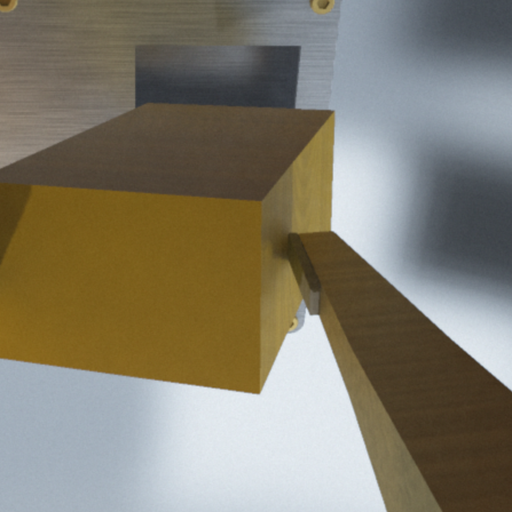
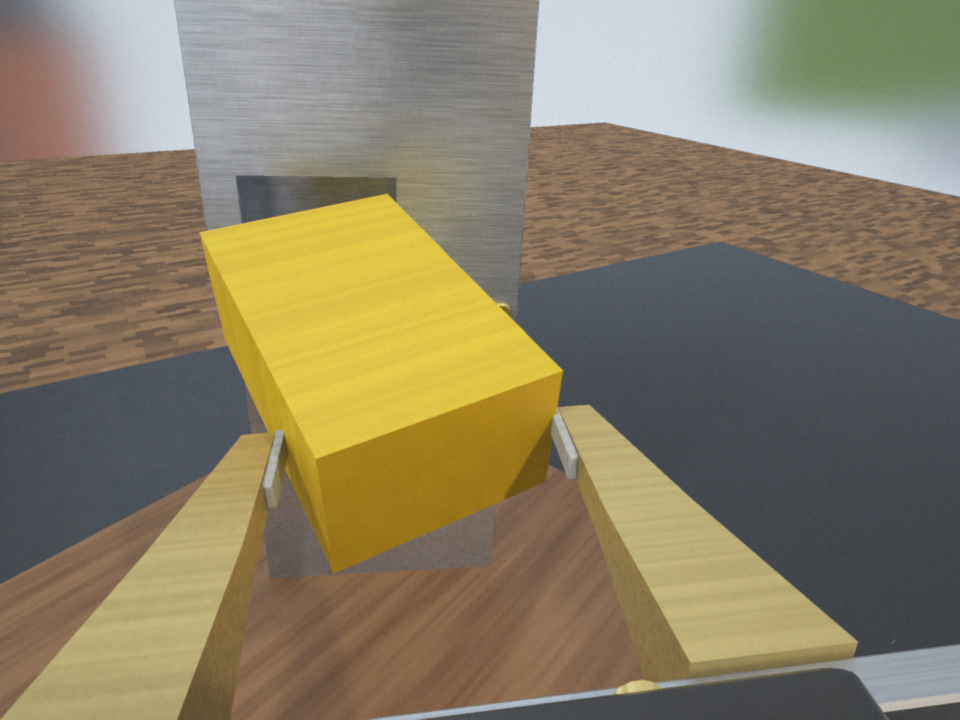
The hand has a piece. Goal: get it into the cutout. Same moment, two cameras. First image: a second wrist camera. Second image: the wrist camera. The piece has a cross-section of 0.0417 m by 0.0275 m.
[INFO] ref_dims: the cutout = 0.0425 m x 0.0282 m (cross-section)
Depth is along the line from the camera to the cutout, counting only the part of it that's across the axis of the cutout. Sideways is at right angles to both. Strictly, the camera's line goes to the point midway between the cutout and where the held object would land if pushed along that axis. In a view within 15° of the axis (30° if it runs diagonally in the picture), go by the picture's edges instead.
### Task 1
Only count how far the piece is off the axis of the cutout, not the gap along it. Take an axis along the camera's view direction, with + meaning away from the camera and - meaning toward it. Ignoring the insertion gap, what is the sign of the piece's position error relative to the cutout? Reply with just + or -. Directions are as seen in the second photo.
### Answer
-
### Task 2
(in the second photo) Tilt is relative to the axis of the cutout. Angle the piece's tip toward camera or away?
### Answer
away
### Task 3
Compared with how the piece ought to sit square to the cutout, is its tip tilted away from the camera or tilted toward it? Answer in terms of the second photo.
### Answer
Toward it
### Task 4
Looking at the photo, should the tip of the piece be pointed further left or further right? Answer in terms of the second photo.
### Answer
It should be pointed further right.
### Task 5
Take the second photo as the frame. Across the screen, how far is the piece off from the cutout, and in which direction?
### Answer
1 mm to the left
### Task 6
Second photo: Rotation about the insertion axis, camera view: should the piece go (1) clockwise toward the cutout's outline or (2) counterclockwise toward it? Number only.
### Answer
1
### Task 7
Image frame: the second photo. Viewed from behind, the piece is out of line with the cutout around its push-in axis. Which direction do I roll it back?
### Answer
Clockwise
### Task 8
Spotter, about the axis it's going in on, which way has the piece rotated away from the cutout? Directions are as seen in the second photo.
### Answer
Counterclockwise
